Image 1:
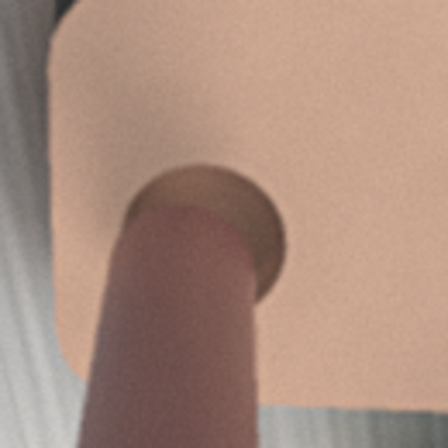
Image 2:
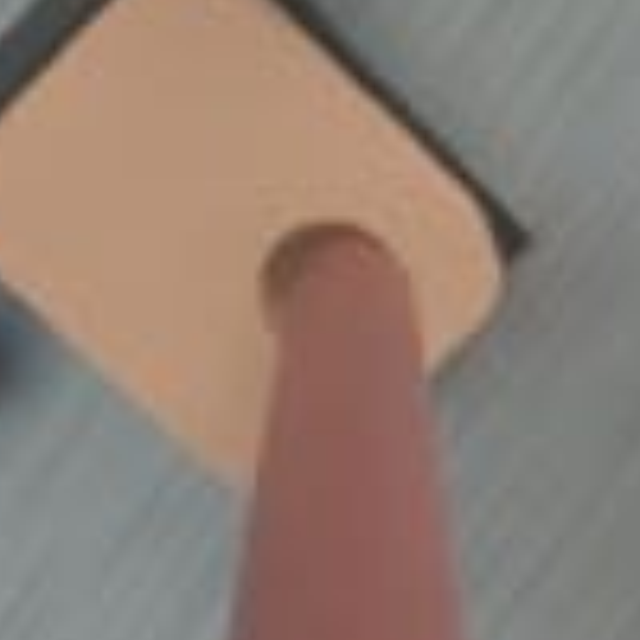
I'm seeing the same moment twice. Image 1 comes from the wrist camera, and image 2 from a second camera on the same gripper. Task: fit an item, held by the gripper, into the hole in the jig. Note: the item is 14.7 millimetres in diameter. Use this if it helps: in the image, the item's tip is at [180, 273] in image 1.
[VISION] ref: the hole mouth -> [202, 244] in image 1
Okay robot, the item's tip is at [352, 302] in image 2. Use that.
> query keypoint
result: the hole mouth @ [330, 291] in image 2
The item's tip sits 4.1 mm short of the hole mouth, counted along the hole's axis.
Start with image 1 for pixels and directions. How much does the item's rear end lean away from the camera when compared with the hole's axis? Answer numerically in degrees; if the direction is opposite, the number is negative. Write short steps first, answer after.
If it were straight, the item would be seen about 21° from end-on
It's seen about 22° from end-on
Its rear end leans 22 - 21 = 1° away from the camera, so its leading end points towards the camera
So: 1
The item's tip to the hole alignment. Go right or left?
Right
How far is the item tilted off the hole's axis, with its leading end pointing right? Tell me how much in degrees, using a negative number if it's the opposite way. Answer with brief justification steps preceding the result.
Leading end at [180, 273]
30 mm back along its center line: [171, 409]
If it were straight, that would be at [148, 398]
The difference has a component of 24.6 px right
At about 11.93 px/mm, that's 24.6 / 11.93 = 2.1 mm
Its rear end leans asin(2.1 / 30) = 4° that way, so its leading end points left
So: -4
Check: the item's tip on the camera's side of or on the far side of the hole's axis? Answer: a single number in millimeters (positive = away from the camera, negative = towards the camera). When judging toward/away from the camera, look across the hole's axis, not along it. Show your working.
Image 1: leading end at [180, 273], hole at [202, 244]
Image 2: leading end at [352, 302], hole at [330, 291]
Let g be the gap along the axis, d the offset away from image 1's camera, and s the offset to the right in image 1
s ≈ -1.4 mm
In image 1 it looks 3.3 mm out along the axis: 0.34 g + 0.94 d + 0.01 s = 3.3
In image 2 it looks 1.3 mm out along the axis: 0.3 g - 0.5 d - 0.81 s = 1.3
Solving: g = 4.0 mm, d = 2.1 mm
So: 2.1
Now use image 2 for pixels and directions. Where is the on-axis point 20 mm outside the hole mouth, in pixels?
[331, 347]
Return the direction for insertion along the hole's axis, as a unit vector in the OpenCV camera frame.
[-0.12, -0.20, 0.97]
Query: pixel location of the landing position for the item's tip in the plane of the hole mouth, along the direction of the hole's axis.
[351, 292]
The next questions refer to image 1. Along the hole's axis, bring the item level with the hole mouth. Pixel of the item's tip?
[184, 259]
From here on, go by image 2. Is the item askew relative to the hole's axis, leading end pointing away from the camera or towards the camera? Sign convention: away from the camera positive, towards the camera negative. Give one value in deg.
4
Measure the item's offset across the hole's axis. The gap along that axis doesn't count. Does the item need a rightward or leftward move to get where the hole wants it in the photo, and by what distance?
Leftward, 2.5 mm
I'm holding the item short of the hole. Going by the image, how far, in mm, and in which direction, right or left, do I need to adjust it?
2.5 mm, left
